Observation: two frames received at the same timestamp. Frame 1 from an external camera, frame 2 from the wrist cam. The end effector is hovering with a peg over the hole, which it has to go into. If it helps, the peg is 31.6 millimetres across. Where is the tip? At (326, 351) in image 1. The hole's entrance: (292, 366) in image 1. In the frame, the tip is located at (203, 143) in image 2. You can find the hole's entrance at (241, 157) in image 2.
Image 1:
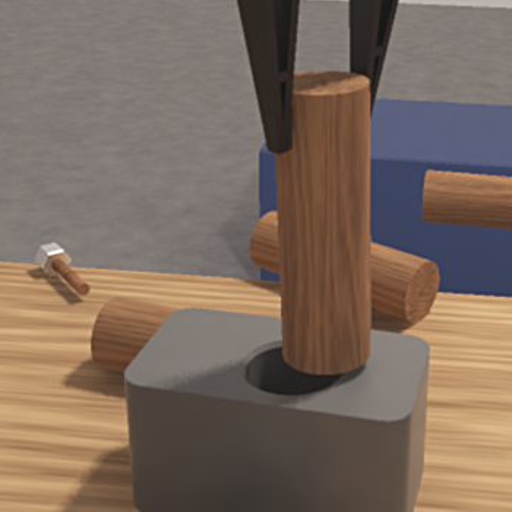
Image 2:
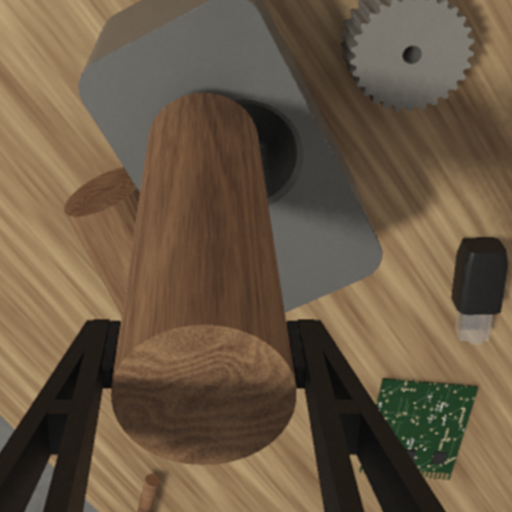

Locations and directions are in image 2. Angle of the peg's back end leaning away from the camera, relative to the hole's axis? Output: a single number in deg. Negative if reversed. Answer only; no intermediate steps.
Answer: 2
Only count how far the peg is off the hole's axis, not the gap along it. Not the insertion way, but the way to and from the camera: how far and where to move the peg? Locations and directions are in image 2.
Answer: 7 mm farther from the camera
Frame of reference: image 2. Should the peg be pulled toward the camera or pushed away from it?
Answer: pushed
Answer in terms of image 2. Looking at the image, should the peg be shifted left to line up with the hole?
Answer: No
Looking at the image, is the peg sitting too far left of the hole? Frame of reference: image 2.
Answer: Yes
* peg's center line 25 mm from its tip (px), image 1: (325, 288)
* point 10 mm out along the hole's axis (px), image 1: (292, 341)
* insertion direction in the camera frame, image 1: [-0.02, 0.94, 0.35]
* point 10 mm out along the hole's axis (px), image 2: (242, 172)
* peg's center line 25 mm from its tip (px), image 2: (203, 185)
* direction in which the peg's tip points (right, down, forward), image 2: [0.00, -0.43, 0.90]
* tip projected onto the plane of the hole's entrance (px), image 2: (203, 138)
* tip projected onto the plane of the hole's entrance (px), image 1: (326, 359)
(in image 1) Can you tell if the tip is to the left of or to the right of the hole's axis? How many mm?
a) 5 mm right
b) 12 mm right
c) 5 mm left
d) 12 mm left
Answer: b
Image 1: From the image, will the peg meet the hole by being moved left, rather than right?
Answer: Yes
